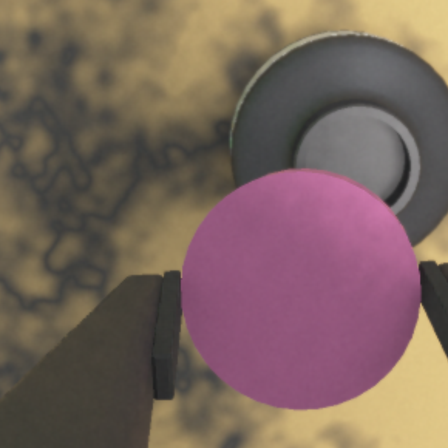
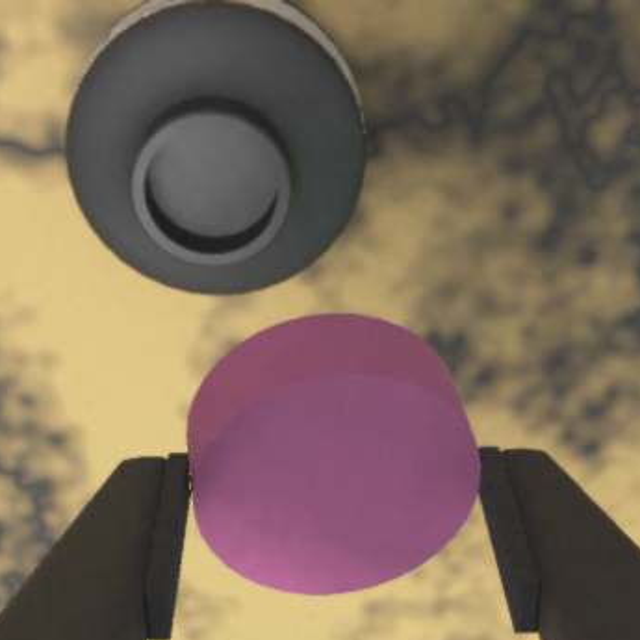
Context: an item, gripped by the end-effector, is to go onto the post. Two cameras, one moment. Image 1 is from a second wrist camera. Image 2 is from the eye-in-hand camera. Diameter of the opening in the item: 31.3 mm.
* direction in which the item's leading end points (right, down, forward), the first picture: [0.13, -0.07, 0.99]
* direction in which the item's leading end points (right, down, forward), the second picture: [-0.13, -0.62, 0.77]
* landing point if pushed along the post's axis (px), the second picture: (312, 186)
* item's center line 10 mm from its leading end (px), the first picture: (300, 289)
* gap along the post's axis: 87.6 mm
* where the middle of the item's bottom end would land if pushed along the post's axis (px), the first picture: (277, 174)
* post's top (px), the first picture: (357, 168)
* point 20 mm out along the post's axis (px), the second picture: (204, 233)
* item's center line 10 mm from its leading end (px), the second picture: (335, 478)
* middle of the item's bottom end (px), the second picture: (323, 426)
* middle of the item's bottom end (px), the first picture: (303, 279)

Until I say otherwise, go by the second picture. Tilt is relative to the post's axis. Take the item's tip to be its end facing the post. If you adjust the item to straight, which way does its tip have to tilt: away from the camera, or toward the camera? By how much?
Away from the camera, 8 degrees

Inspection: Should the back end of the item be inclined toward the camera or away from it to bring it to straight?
The back end should be inclined 8° toward the camera.
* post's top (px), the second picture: (210, 192)

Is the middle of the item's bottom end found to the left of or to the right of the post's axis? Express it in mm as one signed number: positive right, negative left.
+18.4

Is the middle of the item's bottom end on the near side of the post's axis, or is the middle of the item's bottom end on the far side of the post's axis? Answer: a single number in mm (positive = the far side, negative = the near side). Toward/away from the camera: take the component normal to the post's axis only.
-2.2

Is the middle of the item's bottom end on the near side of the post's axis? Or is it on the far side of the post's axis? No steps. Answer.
near side

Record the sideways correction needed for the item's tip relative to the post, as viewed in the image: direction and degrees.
Right, 7°
